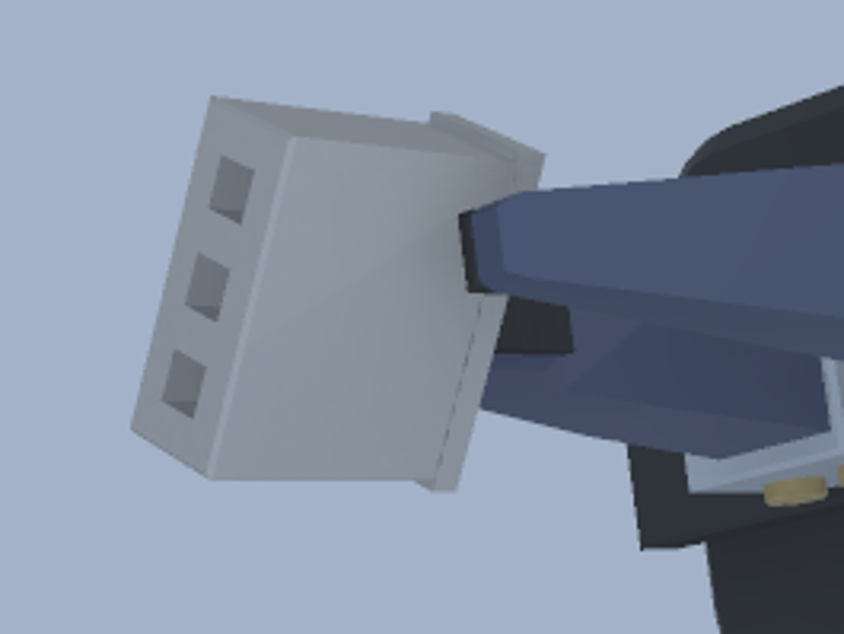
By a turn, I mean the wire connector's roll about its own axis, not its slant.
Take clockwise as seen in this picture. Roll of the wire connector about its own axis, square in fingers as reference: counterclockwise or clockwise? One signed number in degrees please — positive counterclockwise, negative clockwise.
-31.8
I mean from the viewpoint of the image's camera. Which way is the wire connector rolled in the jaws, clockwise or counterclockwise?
Clockwise
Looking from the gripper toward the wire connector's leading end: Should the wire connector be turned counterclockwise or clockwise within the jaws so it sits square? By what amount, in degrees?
Clockwise, 31.8°
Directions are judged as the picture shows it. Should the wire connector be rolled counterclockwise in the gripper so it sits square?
Yes
